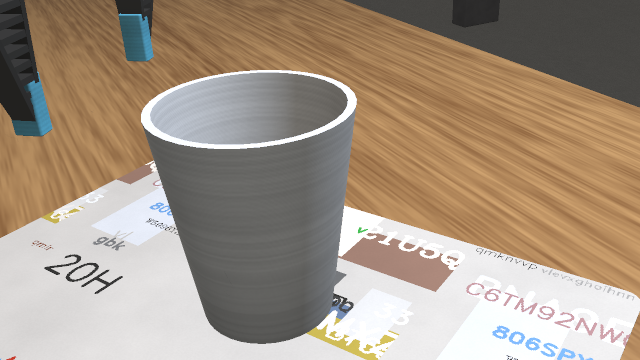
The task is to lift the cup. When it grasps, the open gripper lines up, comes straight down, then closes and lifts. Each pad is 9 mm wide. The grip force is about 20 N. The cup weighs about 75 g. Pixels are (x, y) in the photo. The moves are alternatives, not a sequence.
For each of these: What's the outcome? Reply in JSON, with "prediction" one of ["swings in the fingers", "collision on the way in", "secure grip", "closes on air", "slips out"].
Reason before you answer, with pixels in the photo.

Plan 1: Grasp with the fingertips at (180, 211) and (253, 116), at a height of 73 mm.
Way in: clear.
The fingers overlap it by 23 mm from their tips.
Width at the pads: 80 mm
Once gripped, the pads press on it about 10° from head-on.
Weight: about 75 g
Center of mass: (260, 215), 15 mm horizontally from the middle of where it's gripped
The pads can hold that.
Answer: {"prediction": "secure grip"}

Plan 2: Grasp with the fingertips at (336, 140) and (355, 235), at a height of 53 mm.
Way in: clear.
The fingers overlap it by 43 mm from their tips.
They meet a corner or a slope.
That's too steep for friction to hold.
Answer: {"prediction": "slips out"}

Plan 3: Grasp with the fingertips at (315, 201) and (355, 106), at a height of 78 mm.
Way in: clear.
The fingers overlap it by 18 mm from their tips.
They meet a corner or a slope.
That's too steep for friction to hold.
Answer: {"prediction": "slips out"}

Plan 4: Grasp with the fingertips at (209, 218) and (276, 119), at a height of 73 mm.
Way in: a finger hits the cup at (286, 71).
Answer: {"prediction": "collision on the way in"}

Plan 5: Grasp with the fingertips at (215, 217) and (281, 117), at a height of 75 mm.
Way in: a finger hits the cup at (292, 71).
Answer: {"prediction": "collision on the way in"}

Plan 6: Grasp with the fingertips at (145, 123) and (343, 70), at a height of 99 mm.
Way in: clear.
Between the pads: nothing. They close 3 mm short of it.
Answer: {"prediction": "closes on air"}
